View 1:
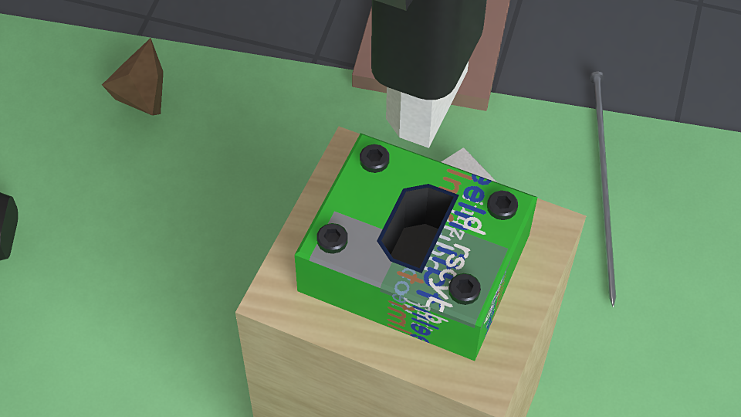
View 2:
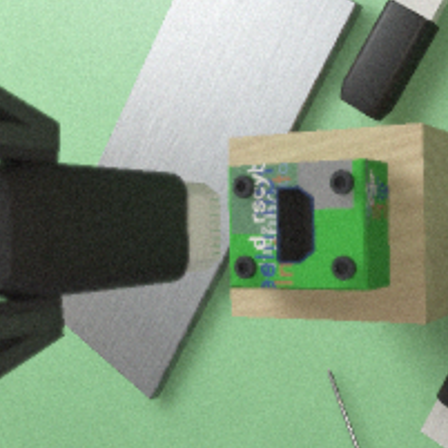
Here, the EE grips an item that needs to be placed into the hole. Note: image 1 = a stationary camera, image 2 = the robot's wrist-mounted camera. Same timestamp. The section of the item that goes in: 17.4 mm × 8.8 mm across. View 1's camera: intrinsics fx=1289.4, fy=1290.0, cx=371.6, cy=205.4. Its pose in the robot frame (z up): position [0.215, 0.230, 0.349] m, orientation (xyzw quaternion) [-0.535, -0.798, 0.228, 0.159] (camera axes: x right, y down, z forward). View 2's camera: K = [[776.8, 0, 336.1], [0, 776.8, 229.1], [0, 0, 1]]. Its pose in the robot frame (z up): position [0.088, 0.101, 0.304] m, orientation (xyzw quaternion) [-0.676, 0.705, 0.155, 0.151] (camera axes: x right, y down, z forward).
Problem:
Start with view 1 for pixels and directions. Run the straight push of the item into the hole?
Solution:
Yes. It's lined up and straight, so slide it straight in.
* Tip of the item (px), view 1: [424, 101]
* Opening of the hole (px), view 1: [415, 223]
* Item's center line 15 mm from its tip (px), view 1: [428, 44]
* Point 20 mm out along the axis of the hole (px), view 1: [419, 166]
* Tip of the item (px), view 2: [202, 226]
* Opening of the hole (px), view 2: [295, 224]
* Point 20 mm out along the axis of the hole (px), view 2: [252, 225]
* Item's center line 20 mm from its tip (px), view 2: [137, 228]
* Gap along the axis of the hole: 39.3 mm
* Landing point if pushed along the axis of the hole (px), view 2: [295, 225]
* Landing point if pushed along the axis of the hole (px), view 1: [415, 223]
